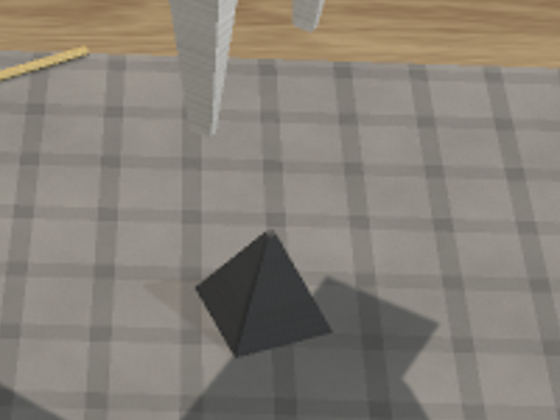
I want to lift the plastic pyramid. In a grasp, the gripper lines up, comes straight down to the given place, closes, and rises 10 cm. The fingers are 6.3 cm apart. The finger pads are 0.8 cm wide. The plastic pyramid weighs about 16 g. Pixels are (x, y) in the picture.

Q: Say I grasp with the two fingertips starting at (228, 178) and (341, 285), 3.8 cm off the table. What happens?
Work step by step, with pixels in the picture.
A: Way in: clear.
Between the pads: nothing. They close 0.2 cm short of it.
Answer: The fingers miss it, and close on air.
